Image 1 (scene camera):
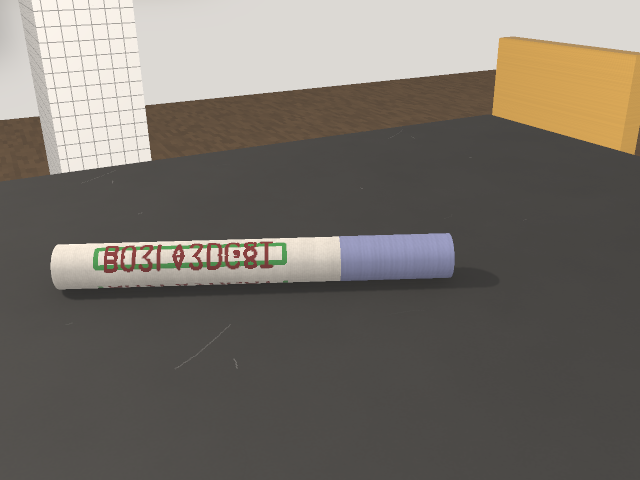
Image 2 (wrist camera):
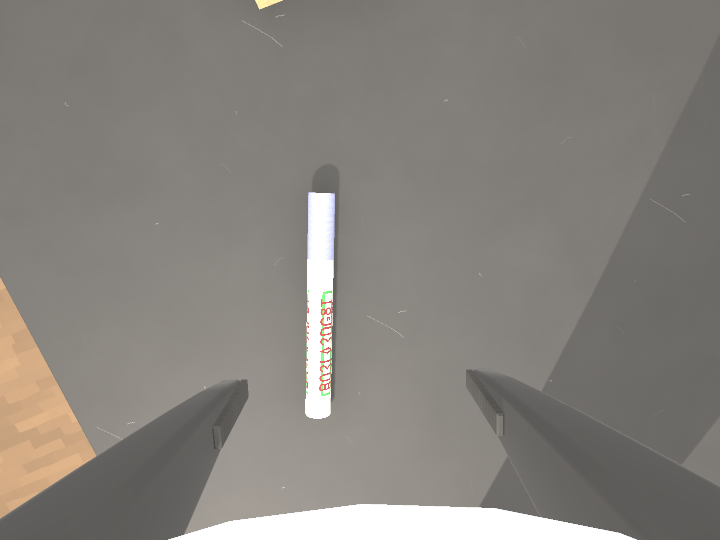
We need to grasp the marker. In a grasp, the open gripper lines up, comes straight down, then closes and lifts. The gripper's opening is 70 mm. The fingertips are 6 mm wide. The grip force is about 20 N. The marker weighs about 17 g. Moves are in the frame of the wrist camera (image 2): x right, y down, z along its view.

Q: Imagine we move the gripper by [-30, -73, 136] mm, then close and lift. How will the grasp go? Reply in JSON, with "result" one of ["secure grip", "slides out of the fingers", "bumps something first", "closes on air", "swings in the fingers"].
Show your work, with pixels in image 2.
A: Open fingertips: [252, 211] and [367, 207]
Their height above the table: 6 mm
Way in: clear.
The fingers overlap it by 10 mm from their tips.
Width at the pads: 15 mm
Once gripped, the pads press on it head-on.
Weight: about 17 g
Center of mass: [319, 306], 60 mm horizontally from the middle of where it's gripped
The pads can hold that.
Answer: {"result": "secure grip"}

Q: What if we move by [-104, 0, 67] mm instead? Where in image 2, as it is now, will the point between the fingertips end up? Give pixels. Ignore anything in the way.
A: [135, 348]

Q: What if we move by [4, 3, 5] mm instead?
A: [369, 389]
